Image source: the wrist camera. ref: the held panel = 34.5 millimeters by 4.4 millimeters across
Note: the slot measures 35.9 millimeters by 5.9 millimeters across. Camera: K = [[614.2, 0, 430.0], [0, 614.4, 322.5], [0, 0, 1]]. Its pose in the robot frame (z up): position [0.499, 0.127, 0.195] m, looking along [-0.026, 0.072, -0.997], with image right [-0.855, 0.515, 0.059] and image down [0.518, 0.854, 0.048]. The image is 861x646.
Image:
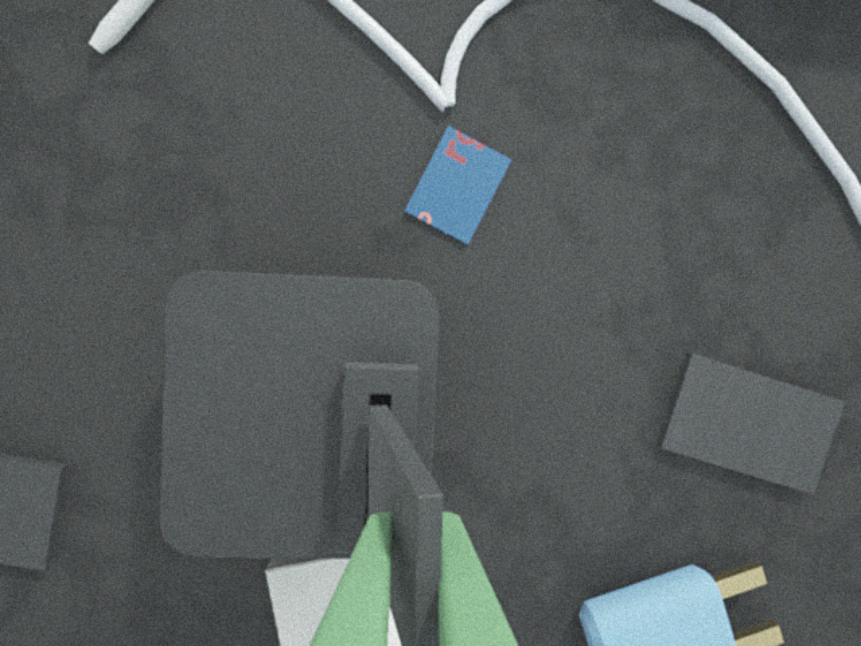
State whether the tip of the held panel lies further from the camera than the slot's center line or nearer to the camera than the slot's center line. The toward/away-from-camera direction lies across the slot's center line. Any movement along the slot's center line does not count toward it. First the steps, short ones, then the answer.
Tip at (377, 470), slot at (377, 461)
Gap along the axis ≈ 3.0 mm
Pushed straight in, it lands at (377, 466)
Its miss has a component of 5.7 px further from the camera
Scale that way ≈ 3.75 px/mm
Offset = 5.7 / 3.75 = 1.5 mm
Final answer: further
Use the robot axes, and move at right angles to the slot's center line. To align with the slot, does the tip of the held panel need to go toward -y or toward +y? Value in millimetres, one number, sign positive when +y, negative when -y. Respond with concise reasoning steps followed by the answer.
Move to the right ≈ -0.1 mm, along [-0.80, 0.60, 0.00]
Move further from the camera ≈ -1.5 mm, along [0.60, 0.80, 0.00]
y: -0.1 × 0.6 + -1.5 × 0.8 = -1.3 mm
Final answer: -1.3
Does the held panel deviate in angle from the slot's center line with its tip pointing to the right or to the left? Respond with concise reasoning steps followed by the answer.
Tip at (377, 470)
50 mm back along its center line: (418, 569)
If it were straight, that would be at (369, 550)
The difference has a component of 50.7 px to the right
At about 5.57 px/mm, that's 50.7 / 5.57 = 9.1 mm
Its rear end leans asin(9.1 / 50) = 10° that way, so its tip points to the left
Final answer: left
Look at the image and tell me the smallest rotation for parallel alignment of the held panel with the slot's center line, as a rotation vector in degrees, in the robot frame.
[9, 6, 0]
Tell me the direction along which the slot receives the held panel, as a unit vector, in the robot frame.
[0.00, 0.00, -1.00]
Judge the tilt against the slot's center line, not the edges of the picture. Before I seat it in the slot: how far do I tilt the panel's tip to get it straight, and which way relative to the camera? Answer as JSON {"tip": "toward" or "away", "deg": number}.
{"tip": "away", "deg": 4}
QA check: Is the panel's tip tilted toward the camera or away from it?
The tip is tilted 4° toward the camera.
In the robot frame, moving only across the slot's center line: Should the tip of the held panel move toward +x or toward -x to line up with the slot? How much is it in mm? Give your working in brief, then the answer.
Move to the right ≈ -0.1 mm, along [-0.80, 0.60, 0.00]
Move further from the camera ≈ -1.5 mm, along [0.60, 0.80, 0.00]
x: -0.1 × -0.8 + -1.5 × 0.6 = -0.8 mm
Final answer: -x, 0.8 mm
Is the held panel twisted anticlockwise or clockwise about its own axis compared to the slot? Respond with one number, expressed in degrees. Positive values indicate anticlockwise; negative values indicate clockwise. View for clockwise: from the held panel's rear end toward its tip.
2
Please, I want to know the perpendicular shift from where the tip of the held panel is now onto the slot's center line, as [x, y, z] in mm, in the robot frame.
[-0.8, -1.3, 0.0]
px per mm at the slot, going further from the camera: 3.7
